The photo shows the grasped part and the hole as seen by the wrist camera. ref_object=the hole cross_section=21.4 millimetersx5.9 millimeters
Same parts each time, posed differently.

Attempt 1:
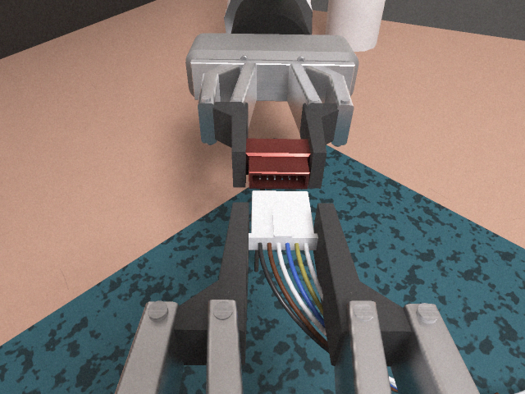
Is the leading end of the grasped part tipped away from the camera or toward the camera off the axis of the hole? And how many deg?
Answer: 0.0°
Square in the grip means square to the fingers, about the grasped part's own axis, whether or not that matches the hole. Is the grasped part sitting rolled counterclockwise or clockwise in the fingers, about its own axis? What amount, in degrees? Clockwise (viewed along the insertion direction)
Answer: 0.0°
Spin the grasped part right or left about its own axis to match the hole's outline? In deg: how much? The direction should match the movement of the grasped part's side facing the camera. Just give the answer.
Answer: 0.0°
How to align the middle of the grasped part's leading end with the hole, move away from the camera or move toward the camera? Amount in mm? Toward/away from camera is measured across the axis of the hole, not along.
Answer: 0.0 mm
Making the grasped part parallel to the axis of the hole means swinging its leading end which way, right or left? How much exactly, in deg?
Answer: 0.0°

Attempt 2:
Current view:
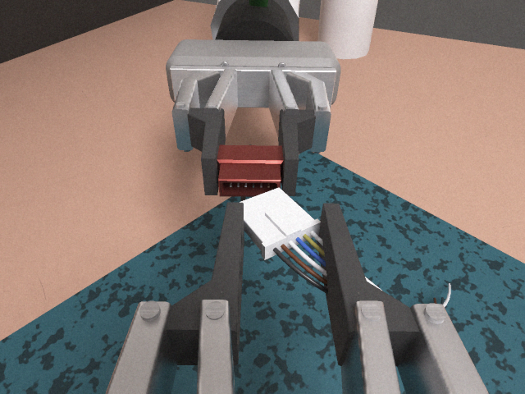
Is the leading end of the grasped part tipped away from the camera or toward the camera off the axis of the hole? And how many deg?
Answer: 2.3° away
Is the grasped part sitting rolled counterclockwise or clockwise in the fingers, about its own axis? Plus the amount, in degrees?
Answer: 0.5° counterclockwise
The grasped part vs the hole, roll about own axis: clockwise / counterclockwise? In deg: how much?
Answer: 0.0°
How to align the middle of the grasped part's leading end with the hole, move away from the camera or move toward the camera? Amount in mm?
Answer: 0.7 mm toward
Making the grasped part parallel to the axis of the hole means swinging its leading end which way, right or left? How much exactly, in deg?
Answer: 31.5° right

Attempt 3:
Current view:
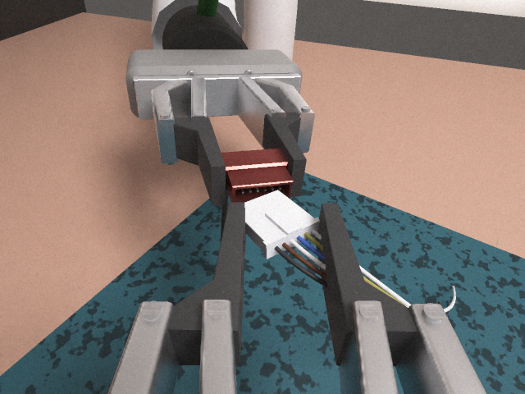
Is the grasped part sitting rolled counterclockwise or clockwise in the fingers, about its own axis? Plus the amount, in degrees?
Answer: 2.3° counterclockwise
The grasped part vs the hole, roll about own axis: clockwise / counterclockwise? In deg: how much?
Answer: 3.2° counterclockwise
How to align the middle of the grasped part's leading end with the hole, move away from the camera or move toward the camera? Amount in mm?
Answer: 0.5 mm toward
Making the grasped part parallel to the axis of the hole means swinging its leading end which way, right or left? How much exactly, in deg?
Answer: 19.0° right

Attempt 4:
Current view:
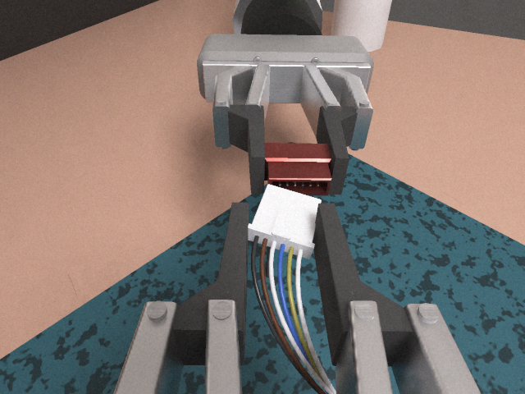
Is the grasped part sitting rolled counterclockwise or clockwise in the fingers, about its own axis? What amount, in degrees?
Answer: 7.7° clockwise
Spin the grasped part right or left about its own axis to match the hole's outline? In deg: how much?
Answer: 7.9° left
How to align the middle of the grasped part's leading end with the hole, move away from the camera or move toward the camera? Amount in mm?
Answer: 0.3 mm toward
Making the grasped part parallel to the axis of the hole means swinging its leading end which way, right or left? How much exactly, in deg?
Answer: 15.4° left

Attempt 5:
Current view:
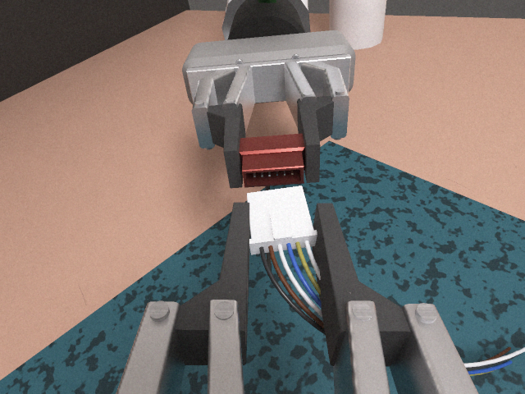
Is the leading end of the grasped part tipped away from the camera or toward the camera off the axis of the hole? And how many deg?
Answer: 5.8° toward
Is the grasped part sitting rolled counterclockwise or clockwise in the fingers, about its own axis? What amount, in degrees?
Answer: 6.3° counterclockwise
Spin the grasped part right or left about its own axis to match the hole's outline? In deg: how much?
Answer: 0.7° right
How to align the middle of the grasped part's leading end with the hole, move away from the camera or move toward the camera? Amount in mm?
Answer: 2.0 mm toward
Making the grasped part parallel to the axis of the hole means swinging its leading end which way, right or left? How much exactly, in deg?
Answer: 5.3° right
